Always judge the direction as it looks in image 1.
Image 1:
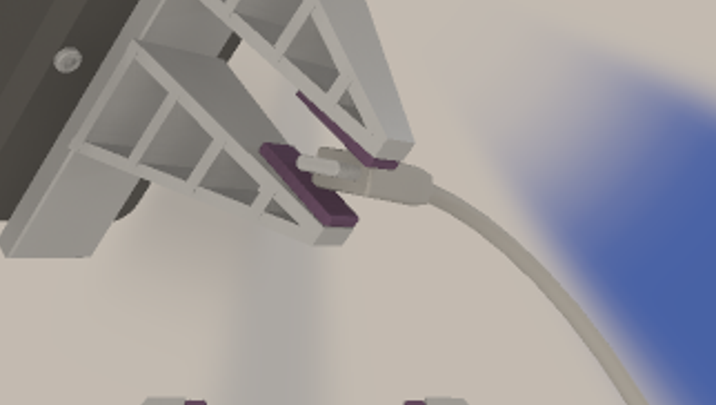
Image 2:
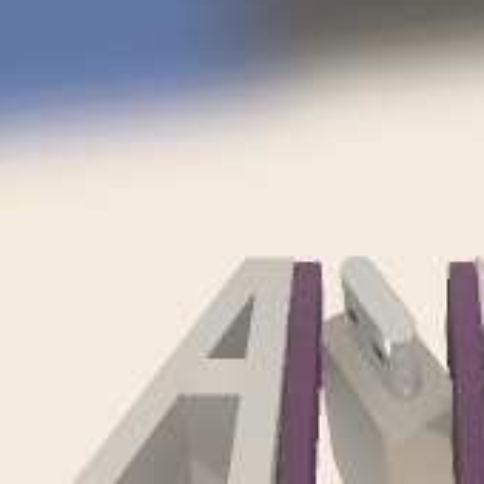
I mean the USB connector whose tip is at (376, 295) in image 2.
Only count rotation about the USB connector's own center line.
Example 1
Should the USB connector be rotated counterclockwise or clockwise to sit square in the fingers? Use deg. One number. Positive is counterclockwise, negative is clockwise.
-31

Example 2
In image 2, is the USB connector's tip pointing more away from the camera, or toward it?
toward
